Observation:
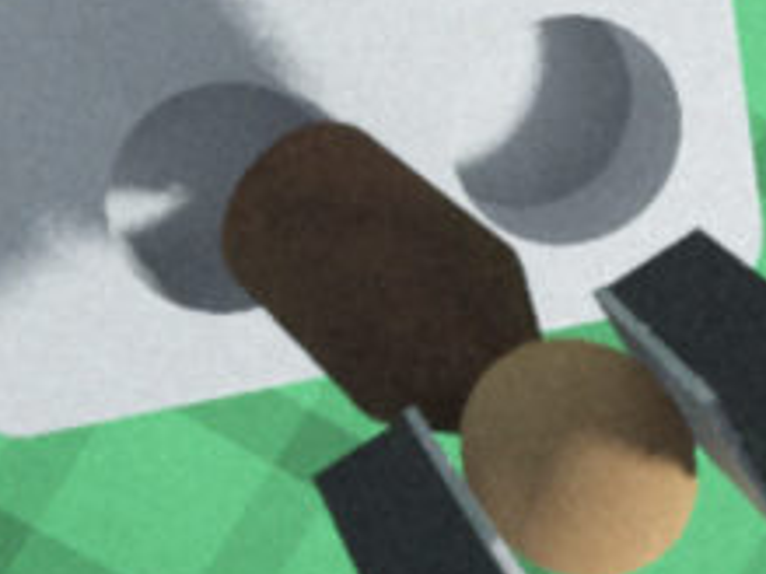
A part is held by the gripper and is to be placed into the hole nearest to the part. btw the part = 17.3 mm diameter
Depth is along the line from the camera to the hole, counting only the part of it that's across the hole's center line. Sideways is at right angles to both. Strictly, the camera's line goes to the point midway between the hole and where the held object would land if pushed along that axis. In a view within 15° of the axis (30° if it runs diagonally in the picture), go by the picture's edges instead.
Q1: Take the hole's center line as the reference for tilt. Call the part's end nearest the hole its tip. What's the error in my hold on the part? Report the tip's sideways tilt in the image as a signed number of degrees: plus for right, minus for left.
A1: -12°
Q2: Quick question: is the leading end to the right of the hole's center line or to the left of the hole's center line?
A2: right
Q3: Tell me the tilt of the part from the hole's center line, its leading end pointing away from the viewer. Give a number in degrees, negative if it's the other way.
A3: -24
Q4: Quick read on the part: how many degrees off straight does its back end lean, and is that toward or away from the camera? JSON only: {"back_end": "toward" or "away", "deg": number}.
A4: {"back_end": "away", "deg": 24}
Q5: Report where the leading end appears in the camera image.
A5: (302, 206)
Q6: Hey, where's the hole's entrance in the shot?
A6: (226, 199)
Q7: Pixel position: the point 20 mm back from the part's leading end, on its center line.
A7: (452, 342)
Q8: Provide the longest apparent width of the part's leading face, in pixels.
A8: 187
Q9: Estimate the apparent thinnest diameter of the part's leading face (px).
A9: 129
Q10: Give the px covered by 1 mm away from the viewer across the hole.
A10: 10.8
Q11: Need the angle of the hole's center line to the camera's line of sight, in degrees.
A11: 21
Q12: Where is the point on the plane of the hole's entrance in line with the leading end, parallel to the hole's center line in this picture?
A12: (293, 192)
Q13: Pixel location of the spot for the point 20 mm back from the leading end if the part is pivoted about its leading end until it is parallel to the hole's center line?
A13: (362, 297)
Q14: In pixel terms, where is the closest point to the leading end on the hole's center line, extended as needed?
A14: (233, 213)
